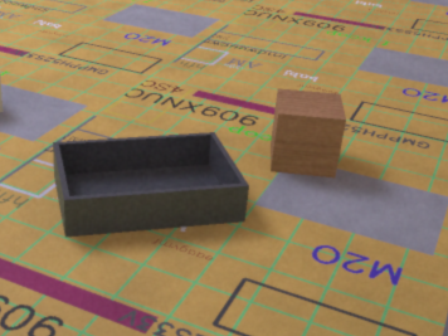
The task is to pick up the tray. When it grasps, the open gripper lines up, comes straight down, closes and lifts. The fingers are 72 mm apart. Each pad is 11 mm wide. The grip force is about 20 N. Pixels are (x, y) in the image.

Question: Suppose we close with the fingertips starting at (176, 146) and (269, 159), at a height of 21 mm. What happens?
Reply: A finger hits the tray on the way in.
